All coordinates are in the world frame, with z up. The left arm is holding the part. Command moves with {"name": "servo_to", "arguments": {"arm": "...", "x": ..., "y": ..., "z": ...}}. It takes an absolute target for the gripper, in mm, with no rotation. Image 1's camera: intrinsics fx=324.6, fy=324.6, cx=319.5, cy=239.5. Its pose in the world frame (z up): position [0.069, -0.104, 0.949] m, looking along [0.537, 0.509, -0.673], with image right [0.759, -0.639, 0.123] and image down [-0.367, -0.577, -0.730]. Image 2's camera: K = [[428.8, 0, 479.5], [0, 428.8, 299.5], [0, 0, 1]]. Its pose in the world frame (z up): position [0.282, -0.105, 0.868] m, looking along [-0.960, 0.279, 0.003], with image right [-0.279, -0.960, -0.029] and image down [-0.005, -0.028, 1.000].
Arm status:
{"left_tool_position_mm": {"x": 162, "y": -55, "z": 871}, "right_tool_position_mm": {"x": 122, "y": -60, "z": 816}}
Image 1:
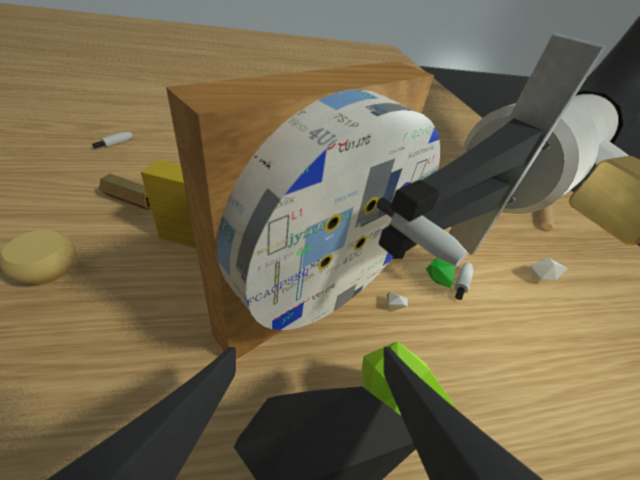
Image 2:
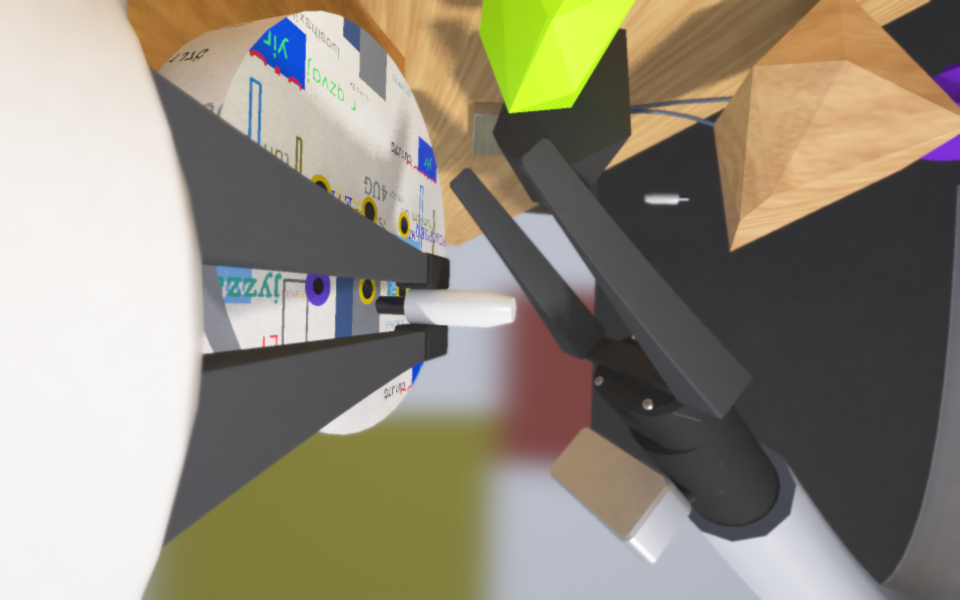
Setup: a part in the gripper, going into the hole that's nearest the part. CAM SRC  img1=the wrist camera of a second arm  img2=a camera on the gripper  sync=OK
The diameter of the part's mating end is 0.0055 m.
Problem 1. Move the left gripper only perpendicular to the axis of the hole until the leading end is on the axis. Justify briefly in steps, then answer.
Now at {"x": 162, "y": -55, "z": 871}
Move by {"x": 0, "y": 0, "z": -5}
x: 162 + 0 = 162
y: -55 + 0 = -55
z: 871 - 5 = 866
Answer: {"name": "servo_to", "arguments": {"arm": "left", "x": 162, "y": -55, "z": 866}}
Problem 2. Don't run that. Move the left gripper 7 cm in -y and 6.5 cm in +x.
{"name": "servo_to", "arguments": {"arm": "left", "x": 227, "y": -125, "z": 871}}
